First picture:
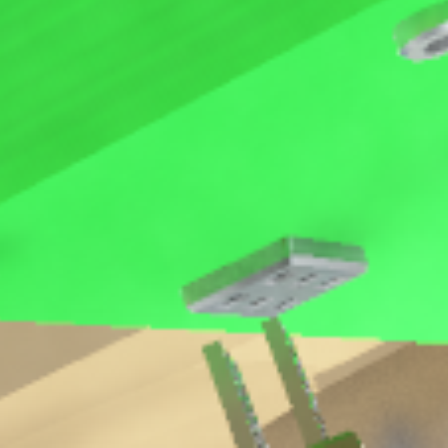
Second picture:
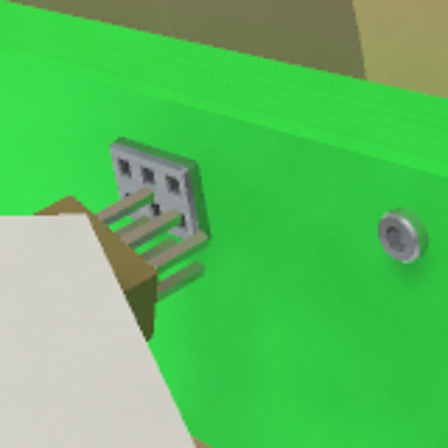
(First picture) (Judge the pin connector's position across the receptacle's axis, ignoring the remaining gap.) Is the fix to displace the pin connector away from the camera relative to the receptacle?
Yes
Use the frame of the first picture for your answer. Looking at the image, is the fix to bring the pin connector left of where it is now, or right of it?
The fix is to bring it right.
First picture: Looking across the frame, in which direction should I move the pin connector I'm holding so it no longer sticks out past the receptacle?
To the right.
